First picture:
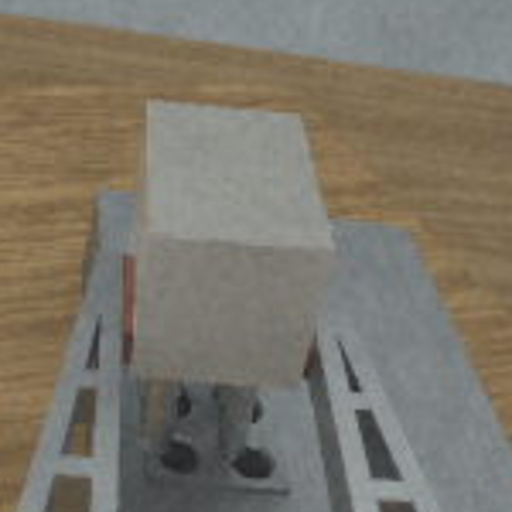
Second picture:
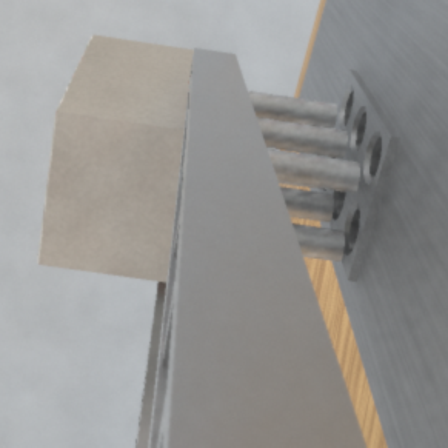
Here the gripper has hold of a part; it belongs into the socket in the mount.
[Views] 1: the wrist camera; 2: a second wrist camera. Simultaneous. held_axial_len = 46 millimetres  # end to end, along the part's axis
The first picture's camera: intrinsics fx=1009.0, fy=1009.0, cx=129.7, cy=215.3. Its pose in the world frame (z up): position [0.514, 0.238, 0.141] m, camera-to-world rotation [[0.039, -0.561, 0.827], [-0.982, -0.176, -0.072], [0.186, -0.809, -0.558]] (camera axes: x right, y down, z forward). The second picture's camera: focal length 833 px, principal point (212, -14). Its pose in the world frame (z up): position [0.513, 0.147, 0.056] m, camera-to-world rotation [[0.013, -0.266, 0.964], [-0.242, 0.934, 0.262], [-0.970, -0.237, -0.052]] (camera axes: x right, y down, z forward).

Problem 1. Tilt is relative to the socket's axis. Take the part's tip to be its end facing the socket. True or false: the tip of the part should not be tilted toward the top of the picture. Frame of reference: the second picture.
True
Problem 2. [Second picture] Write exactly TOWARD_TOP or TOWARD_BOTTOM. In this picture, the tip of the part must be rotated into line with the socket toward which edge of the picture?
TOWARD_BOTTOM
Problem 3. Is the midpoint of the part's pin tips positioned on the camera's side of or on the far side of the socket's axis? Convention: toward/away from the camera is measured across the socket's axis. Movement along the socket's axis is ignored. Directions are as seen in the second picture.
far side
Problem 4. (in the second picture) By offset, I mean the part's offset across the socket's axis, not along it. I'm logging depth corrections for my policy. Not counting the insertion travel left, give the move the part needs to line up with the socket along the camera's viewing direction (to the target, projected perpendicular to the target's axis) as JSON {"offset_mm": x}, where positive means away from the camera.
{"offset_mm": -2.0}
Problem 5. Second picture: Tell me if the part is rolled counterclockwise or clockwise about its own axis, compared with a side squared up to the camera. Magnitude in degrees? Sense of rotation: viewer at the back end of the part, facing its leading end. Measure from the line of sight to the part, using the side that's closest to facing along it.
clockwise, 25.3°
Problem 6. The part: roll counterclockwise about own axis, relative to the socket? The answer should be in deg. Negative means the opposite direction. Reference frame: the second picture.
-3.8
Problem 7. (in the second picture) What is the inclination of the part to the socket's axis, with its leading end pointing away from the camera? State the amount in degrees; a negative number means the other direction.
-1.7
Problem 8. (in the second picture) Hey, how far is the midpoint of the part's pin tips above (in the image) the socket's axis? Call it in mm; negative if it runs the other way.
-2.6
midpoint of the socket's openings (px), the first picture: (207, 403)
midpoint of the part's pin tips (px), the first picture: (190, 393)
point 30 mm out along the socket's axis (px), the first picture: (251, 267)
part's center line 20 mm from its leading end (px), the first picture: (206, 304)
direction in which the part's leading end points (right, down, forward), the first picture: [-0.10, 0.82, 0.57]
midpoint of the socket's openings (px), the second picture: (348, 163)
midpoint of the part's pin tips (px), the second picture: (337, 176)
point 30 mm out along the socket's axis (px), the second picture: (175, 122)
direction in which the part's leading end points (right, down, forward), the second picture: [0.99, 0.15, 0.04]
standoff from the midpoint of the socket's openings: 0.9 mm
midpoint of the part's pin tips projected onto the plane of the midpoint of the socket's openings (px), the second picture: (342, 178)
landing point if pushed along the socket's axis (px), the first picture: (189, 397)
